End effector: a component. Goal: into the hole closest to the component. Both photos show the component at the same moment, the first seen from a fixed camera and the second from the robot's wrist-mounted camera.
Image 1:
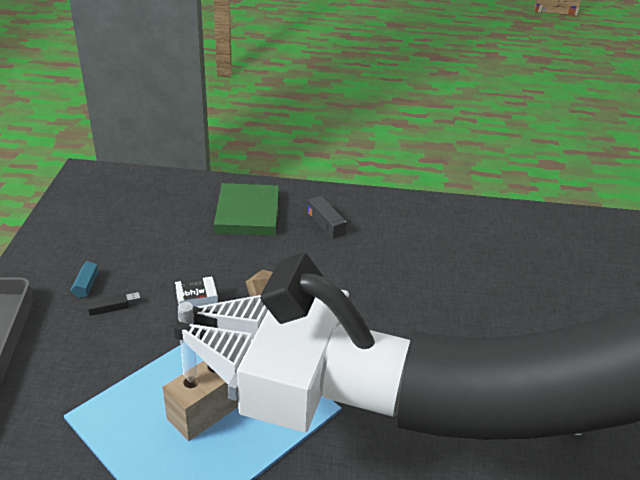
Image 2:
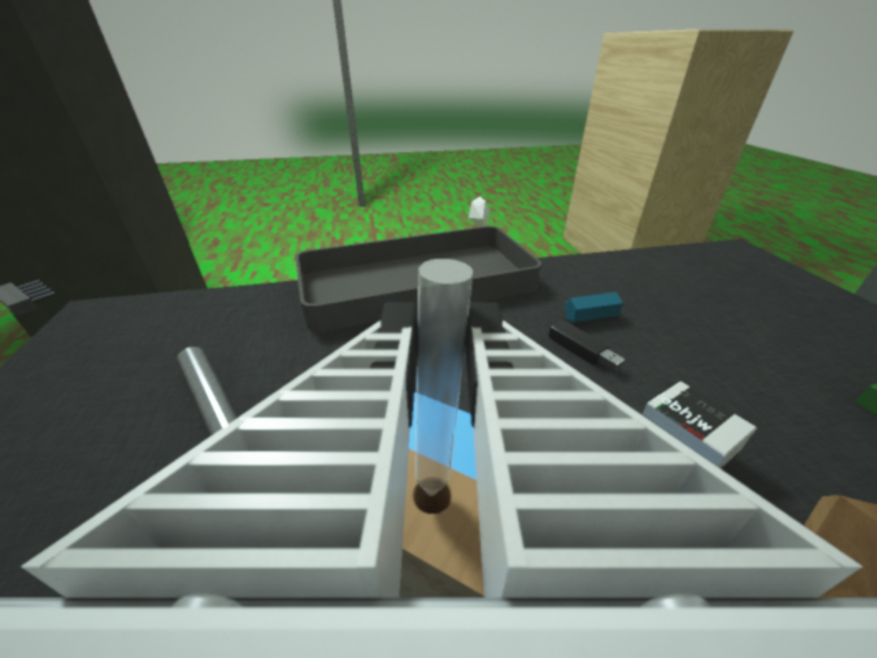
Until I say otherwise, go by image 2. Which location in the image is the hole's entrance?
x=432, y=495
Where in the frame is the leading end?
x=431, y=491
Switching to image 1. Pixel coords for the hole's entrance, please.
x=191, y=381
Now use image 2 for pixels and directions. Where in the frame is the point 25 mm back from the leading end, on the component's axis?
x=434, y=440
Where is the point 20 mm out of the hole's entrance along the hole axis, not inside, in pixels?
x=431, y=456
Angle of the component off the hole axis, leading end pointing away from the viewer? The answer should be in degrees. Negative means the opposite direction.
0
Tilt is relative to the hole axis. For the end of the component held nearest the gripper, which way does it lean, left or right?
right
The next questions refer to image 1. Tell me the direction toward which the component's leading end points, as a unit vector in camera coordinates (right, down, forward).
[-0.05, 0.81, 0.58]
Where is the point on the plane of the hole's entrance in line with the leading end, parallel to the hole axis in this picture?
x=190, y=382
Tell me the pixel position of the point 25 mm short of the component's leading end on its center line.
x=189, y=358
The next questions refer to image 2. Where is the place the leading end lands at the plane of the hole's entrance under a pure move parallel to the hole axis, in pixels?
x=431, y=494
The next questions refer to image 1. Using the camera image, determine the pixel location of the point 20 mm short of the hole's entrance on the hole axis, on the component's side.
x=189, y=364
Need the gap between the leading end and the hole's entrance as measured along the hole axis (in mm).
1
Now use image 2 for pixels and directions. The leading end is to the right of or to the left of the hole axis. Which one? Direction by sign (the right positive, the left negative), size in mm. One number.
0
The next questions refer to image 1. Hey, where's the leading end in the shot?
x=190, y=381
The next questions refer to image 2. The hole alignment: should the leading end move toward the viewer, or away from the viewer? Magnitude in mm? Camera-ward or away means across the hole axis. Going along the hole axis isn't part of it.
0 mm
